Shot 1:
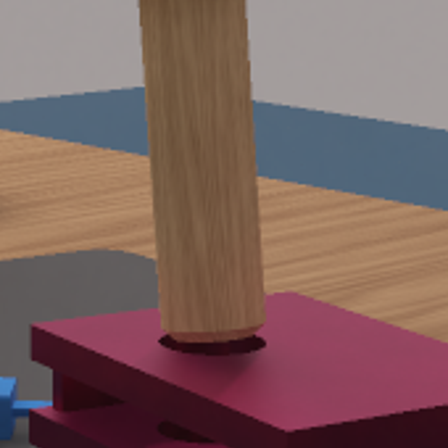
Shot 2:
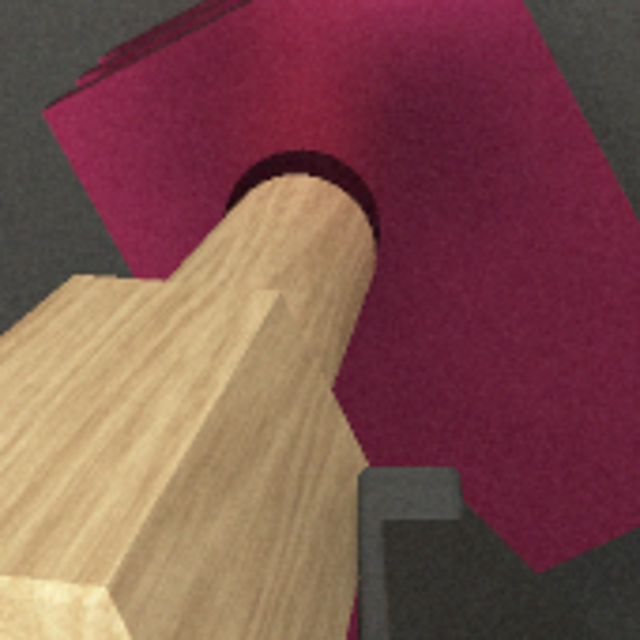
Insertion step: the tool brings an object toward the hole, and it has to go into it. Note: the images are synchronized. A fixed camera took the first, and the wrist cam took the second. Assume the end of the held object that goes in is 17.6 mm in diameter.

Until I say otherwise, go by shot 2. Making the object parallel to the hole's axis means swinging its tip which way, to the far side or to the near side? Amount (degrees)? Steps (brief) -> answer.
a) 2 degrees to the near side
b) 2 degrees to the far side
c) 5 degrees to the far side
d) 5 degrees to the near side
Tip at [301, 247]
50 mm back along its center line: [197, 417]
If it were straight, that would be at [248, 485]
The difference has a component of 51.0 px to the near side
At about 12.33 px/mm, that's 51.0 / 12.33 = 4.1 mm
Its tail end leans asin(4.1 / 50) = 5° that way, so its tip points to the far side
Answer: d
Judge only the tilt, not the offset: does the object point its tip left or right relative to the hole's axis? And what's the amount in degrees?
6 degrees right
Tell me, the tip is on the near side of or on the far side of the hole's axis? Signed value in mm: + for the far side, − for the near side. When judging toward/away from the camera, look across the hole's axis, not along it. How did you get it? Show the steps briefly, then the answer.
Shot 2: tip at [301, 247], hole at [301, 226]
Shot 1: tip at [214, 335], hole at [212, 342]
Let g be the gap along the axis, d the offset away from shot 2's camera, and s the offset to the right in shot 2
s ≈ 0.5 mm
In shot 2 it looks 2.4 mm out along the axis: 0.35 g + 0.94 d = 2.4
In shot 1 it looks 1.0 mm out along the axis: 0.97 g - 0.24 d - 0.03 s = 1.0
Solving: g = 1.5 mm, d = 2.0 mm
Answer: +2.0
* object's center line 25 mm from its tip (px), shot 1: [204, 187]
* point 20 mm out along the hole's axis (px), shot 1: [215, 225]
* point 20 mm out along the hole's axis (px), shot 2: [285, 294]
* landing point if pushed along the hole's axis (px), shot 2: [302, 242]
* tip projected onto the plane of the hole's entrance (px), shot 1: [214, 344]
